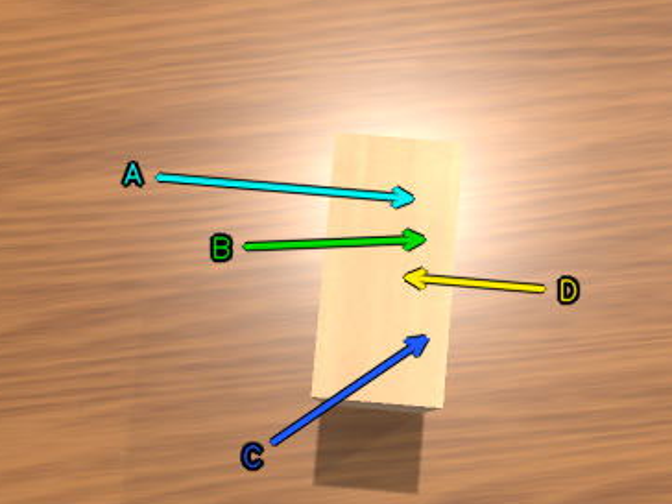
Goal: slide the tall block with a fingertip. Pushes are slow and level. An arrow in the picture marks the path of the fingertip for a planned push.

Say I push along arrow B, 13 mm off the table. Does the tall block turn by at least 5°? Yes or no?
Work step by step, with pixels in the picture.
The push goes from [246, 246] to [421, 239].
In the picture, it goes mostly right.
The center of mass is at [385, 292]. Projected to the push's height, it's at [383, 303].
The push's line passes above the center of mass.
Pushing right, above the center of mass, turns it clockwise.
Answer: Yes
